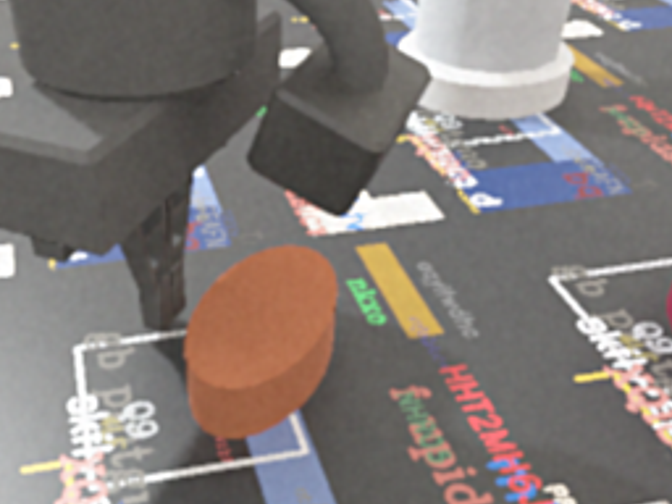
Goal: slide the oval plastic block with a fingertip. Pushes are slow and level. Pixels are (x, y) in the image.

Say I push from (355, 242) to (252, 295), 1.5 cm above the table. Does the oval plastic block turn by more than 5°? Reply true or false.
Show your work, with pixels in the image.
In the image, it goes mostly left.
The center of mass is at (263, 334). Projected to the push's height, it's at (263, 324).
The push's line passes above the center of mass.
Pushing left, above the center of mass, turns it counterclockwise.
Answer: true
